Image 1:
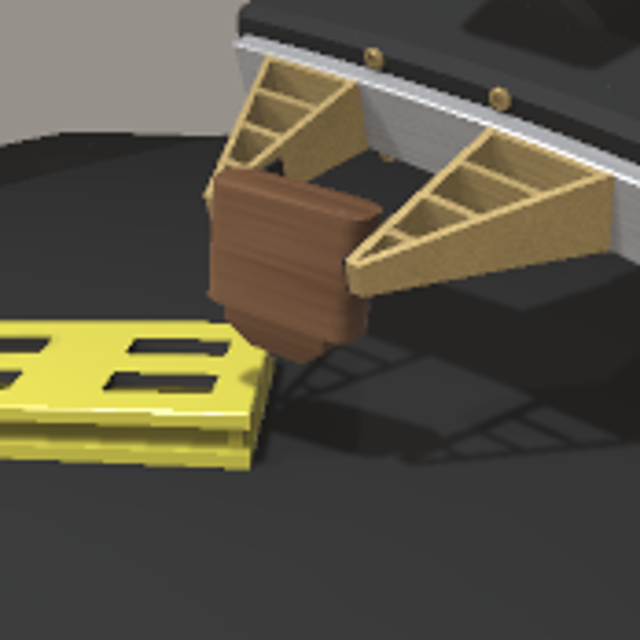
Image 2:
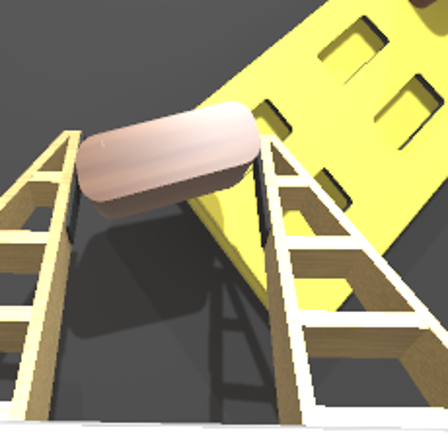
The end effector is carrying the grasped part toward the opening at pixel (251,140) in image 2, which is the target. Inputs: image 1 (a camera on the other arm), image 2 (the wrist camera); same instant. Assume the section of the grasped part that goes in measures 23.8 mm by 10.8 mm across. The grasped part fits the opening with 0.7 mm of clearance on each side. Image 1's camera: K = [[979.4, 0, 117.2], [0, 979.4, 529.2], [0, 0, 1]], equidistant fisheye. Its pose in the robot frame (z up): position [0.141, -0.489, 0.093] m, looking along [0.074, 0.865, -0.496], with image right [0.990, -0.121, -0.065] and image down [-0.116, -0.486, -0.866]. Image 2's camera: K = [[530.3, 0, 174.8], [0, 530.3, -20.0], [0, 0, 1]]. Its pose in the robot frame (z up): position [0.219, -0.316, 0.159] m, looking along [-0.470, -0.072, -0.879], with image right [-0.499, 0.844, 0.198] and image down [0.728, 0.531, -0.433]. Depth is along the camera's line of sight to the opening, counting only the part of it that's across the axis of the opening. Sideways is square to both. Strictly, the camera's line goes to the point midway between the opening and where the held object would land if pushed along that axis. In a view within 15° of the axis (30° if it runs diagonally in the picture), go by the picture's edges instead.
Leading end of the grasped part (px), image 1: [282, 349]
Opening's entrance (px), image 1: [160, 382]
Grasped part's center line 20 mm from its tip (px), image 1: [290, 263]
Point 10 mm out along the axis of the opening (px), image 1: [158, 340]
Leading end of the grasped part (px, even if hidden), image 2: [168, 183]
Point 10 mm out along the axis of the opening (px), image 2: [263, 134]
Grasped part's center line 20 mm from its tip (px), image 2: [169, 166]
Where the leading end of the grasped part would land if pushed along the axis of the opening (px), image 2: [160, 187]
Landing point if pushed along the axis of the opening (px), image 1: [282, 397]
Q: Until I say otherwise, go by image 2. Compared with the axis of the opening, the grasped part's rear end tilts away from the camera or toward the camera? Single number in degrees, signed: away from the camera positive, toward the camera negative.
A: -7.5
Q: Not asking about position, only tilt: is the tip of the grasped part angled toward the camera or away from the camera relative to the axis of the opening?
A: Away
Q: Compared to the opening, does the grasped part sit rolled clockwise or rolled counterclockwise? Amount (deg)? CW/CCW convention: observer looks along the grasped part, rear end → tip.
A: 25.4° clockwise
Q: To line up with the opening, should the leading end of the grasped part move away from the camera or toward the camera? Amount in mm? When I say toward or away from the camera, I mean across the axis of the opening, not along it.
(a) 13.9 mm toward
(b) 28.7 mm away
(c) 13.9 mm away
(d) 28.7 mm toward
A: b
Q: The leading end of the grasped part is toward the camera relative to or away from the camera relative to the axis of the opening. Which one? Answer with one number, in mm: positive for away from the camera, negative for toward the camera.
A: -28.7
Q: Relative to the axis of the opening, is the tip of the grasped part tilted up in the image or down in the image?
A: Down
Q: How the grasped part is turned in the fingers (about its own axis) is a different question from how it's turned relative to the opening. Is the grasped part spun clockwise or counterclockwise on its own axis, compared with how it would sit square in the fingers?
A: Counterclockwise
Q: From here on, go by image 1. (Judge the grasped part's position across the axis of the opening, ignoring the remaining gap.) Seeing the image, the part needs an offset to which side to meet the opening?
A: The left
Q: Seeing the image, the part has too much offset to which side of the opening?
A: The right
